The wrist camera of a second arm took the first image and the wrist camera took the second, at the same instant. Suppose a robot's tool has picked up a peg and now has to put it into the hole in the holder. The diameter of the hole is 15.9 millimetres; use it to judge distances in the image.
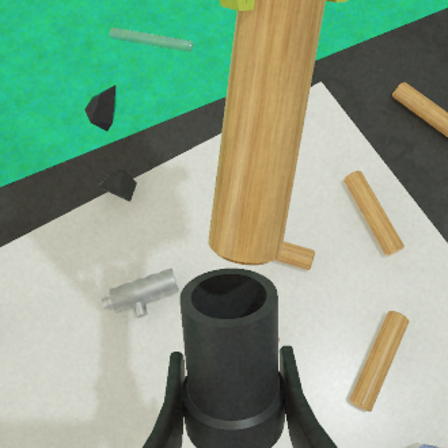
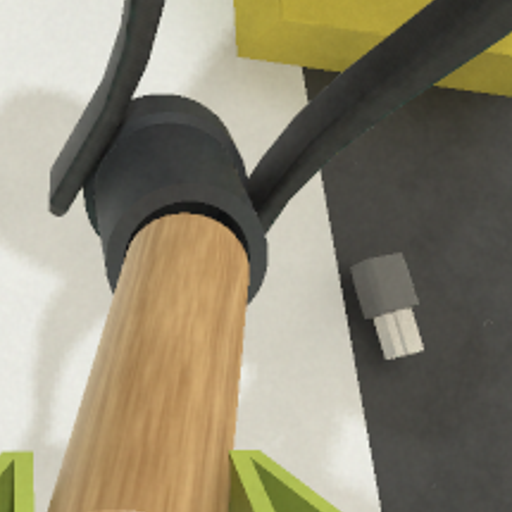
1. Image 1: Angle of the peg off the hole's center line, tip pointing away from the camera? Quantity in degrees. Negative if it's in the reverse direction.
-5.6
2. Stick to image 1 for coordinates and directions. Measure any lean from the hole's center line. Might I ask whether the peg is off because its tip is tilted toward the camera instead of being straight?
Yes
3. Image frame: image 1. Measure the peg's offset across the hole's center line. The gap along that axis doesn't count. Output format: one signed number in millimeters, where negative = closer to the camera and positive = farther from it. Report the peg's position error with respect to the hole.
-2.9
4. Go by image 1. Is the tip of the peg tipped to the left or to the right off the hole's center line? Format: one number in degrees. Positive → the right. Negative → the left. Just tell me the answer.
-9.7
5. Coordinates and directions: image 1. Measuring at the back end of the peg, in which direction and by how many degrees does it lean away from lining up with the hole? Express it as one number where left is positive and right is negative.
-9.7°
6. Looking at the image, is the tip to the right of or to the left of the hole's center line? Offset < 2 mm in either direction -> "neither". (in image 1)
right
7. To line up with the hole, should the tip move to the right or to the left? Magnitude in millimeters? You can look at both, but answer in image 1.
3.5 mm left
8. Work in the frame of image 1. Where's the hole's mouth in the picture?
(228, 295)
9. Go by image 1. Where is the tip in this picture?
(244, 250)
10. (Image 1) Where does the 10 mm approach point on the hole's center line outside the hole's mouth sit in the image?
(226, 254)
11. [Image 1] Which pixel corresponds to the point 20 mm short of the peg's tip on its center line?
(259, 151)
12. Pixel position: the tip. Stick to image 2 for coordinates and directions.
(186, 268)
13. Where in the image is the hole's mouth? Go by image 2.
(186, 260)
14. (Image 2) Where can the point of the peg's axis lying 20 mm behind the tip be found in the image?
(171, 344)
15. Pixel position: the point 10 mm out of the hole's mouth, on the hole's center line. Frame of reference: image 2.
(196, 292)
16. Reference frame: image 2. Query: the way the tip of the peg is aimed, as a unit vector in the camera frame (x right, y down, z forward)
[0.17, -0.37, 0.91]
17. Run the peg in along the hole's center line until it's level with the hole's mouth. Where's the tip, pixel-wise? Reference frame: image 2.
(175, 228)
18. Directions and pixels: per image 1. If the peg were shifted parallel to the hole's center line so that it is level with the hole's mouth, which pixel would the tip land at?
(245, 303)
